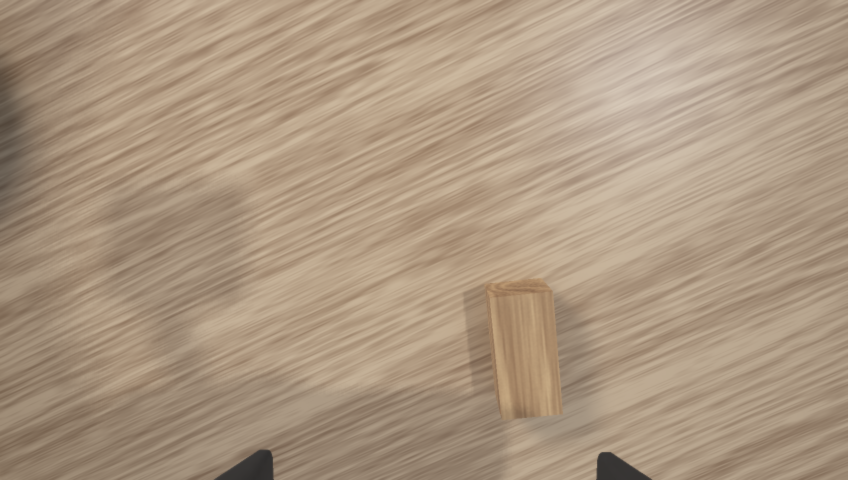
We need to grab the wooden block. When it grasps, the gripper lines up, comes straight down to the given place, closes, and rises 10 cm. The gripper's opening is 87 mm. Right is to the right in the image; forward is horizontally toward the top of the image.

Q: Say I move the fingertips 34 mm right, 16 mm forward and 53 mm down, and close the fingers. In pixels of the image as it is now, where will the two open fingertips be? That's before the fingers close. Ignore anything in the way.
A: [408, 353] and [652, 354]

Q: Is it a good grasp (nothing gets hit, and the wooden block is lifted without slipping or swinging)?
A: Yes
